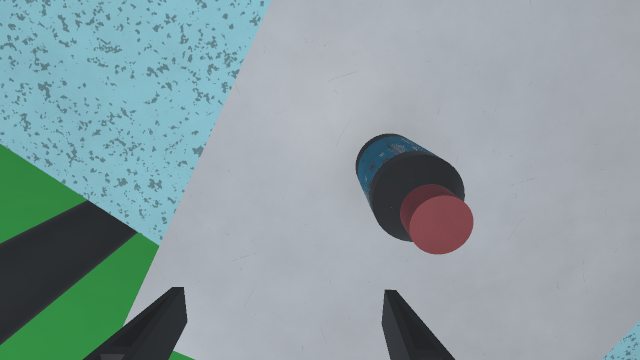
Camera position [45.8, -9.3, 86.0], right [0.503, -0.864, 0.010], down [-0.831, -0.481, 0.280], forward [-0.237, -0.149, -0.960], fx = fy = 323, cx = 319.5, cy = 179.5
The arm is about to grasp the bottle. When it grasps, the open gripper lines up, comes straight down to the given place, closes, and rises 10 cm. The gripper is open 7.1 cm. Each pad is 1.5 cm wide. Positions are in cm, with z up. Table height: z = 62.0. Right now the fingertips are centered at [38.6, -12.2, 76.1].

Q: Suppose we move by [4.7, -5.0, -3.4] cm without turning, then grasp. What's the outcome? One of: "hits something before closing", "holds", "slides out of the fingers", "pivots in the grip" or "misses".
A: holds

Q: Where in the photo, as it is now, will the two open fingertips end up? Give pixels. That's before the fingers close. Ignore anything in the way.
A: [361, 224] and [518, 227]

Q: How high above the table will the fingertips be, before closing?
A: 10.7 cm

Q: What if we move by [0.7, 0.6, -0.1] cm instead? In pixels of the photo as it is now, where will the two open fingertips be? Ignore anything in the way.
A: [178, 280] and [377, 283]

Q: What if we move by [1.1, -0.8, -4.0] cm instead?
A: [244, 240] and [393, 242]

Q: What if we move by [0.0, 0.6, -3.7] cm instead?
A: [204, 248] and [357, 250]
